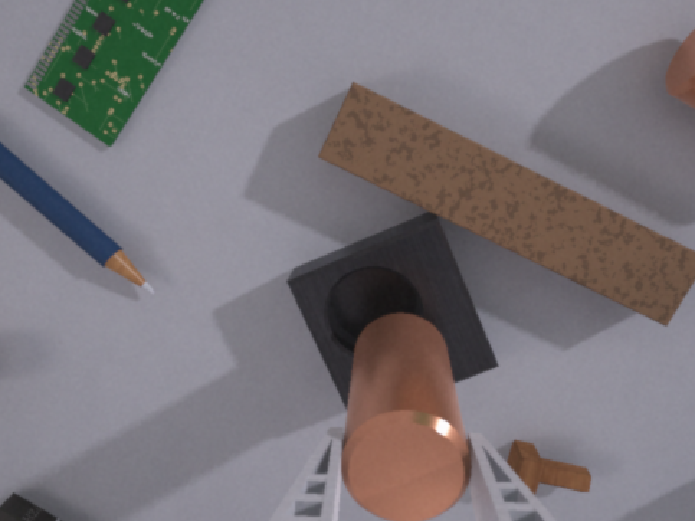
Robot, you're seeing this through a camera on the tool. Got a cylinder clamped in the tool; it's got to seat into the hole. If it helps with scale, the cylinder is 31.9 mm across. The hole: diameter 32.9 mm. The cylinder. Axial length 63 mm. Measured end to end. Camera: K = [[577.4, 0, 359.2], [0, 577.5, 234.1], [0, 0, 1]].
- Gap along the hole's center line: 5.8 mm
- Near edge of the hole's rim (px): x=370, y=269
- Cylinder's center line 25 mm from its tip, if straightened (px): x=404, y=385
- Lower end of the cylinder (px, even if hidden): x=400, y=353
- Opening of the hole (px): x=373, y=314

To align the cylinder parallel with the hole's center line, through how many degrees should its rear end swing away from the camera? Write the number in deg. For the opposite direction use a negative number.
-4

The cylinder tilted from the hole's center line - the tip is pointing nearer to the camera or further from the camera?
Nearer

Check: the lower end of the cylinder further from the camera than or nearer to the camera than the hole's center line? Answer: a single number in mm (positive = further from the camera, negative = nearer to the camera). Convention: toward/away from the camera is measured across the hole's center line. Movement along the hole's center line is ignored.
12.7

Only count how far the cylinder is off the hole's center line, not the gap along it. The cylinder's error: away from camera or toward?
Away from the camera.

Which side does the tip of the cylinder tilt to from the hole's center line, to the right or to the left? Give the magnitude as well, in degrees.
1 deg right

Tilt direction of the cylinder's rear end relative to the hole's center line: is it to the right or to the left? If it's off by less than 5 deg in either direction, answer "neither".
neither
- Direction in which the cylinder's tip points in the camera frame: [0.05, -0.26, 0.97]
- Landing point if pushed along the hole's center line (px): x=399, y=347
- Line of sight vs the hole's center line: 19 deg
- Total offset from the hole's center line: 15.3 mm
